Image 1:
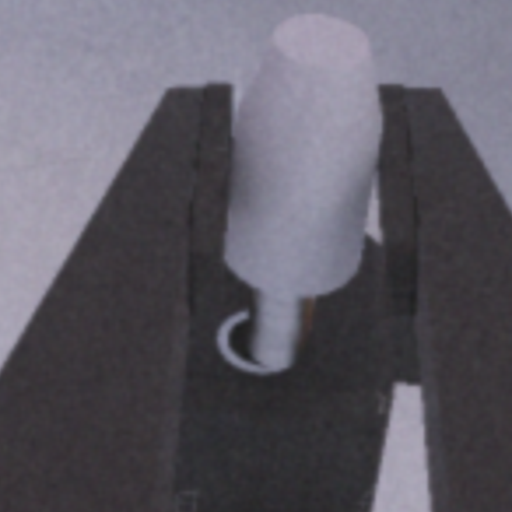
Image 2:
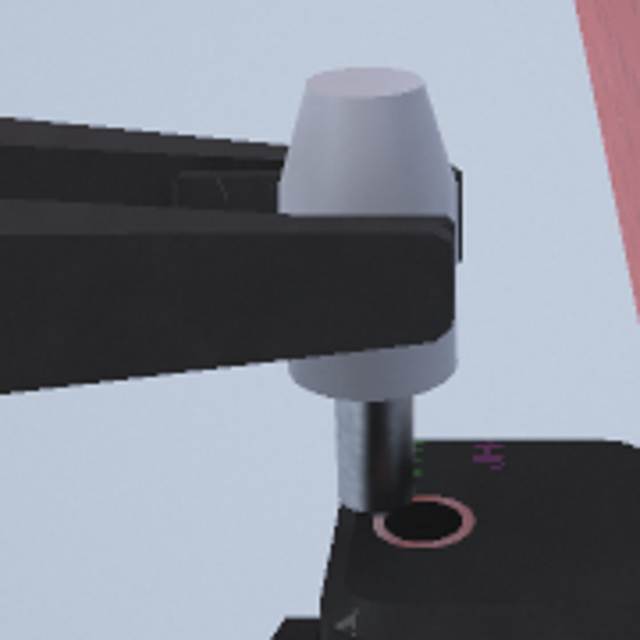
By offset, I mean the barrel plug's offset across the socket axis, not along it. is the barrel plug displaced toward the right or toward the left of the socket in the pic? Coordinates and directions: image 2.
toward the left
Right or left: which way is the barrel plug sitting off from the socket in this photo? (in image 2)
left
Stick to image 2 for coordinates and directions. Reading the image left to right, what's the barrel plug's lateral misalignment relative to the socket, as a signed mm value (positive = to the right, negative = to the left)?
-3 mm
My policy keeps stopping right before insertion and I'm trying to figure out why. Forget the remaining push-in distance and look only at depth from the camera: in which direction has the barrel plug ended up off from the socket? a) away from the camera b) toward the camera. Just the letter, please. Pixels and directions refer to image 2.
b
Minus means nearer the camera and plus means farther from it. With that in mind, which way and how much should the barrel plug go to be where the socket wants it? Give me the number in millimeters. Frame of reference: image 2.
+1 mm
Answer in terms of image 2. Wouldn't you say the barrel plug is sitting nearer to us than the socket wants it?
Yes
